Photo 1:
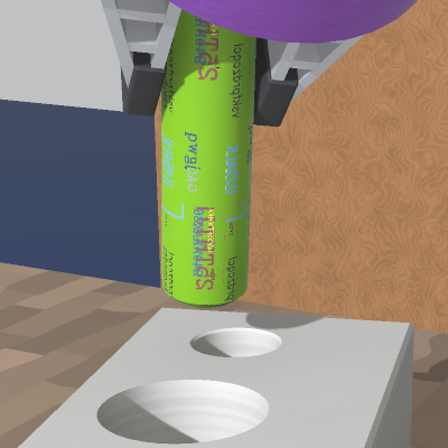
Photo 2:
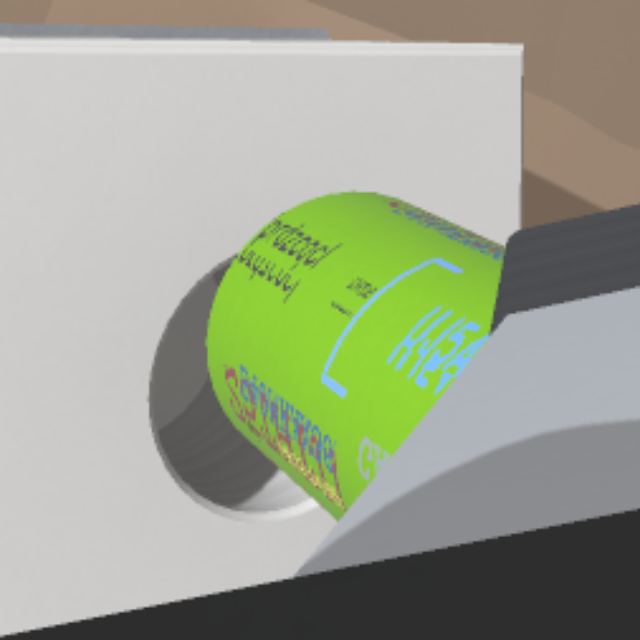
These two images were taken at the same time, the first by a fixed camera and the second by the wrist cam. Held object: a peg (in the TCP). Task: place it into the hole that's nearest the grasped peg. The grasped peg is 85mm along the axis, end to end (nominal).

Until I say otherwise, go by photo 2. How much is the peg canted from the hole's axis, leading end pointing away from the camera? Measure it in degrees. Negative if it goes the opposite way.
8
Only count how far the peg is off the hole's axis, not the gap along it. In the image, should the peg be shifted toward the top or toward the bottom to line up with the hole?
Toward the bottom
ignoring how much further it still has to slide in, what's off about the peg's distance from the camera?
it's too close
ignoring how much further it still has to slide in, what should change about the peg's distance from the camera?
make it farther
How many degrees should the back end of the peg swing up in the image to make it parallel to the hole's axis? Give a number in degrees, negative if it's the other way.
8
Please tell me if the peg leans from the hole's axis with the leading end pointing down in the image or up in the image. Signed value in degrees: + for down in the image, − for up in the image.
-8
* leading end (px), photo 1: (205, 291)
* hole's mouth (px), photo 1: (236, 342)
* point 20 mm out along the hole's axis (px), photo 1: (234, 272)
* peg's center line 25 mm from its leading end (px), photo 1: (206, 206)
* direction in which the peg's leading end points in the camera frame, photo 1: [-0.10, 0.86, 0.49]
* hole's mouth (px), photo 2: (281, 381)
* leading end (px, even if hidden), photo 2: (337, 324)
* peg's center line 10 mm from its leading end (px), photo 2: (384, 354)
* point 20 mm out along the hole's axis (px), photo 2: (406, 418)
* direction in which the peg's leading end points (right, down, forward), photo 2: [-0.52, -0.13, 0.84]
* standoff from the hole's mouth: 15.2 mm
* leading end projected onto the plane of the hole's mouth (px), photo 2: (245, 302)
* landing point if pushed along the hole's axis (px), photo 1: (206, 344)
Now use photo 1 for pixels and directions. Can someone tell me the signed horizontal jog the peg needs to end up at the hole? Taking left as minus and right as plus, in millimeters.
+8.1 mm
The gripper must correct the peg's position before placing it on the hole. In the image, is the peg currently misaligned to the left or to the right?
To the left
